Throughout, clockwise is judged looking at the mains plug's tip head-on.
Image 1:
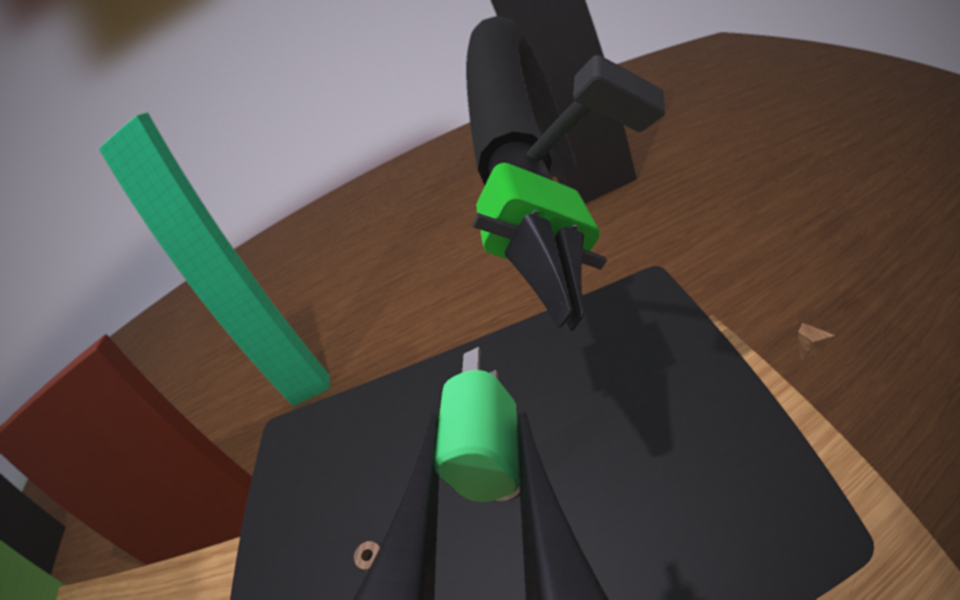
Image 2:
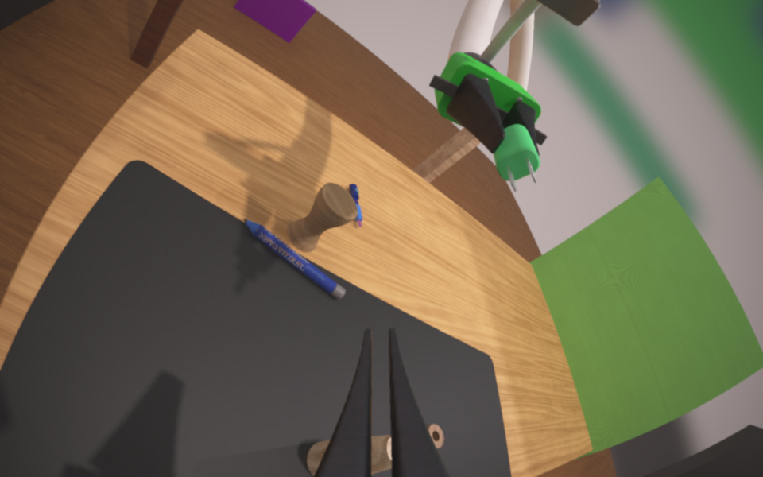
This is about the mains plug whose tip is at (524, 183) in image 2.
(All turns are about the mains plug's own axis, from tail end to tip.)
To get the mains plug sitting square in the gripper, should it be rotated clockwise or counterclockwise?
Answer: Counterclockwise
